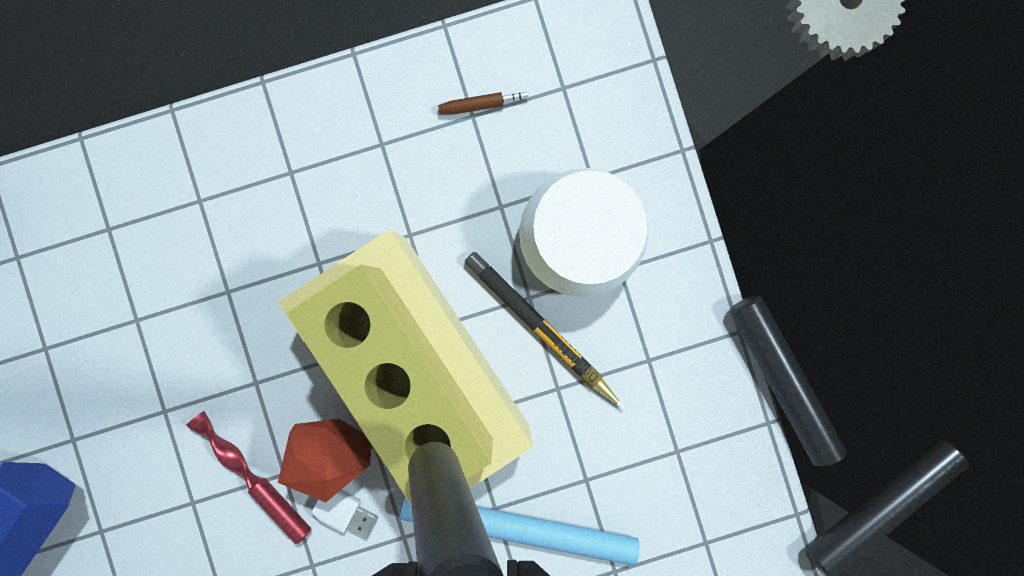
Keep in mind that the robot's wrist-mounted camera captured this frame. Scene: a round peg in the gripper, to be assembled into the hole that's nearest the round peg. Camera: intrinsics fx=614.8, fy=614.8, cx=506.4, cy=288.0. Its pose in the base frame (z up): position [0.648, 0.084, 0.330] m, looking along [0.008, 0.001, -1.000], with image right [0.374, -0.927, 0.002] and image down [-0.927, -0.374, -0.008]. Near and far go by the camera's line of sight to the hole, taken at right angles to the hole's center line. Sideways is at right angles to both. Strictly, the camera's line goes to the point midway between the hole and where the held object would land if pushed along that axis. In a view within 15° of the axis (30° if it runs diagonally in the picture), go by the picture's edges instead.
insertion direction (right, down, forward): [0.00, 0.01, 1.00]
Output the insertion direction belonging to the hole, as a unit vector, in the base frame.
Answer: [0.00, 0.00, -1.00]
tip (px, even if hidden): [433, 466]
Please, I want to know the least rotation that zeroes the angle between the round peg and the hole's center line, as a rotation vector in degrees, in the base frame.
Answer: [-10, -3, 0]
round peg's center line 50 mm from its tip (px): [446, 519]
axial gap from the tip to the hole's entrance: 26.0 mm
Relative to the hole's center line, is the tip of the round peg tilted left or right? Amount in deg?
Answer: left, 10°
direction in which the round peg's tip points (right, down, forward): [-0.19, -0.01, 0.98]
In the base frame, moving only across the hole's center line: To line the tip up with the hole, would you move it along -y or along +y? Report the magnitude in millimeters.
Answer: +y, 4.9 mm
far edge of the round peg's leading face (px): [424, 485]
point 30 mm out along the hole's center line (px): [416, 468]
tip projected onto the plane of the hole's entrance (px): [441, 447]
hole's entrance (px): [427, 447]
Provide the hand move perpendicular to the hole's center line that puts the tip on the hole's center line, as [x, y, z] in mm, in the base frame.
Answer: [-1.9, 4.9, 0.0]
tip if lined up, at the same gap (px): [418, 465]
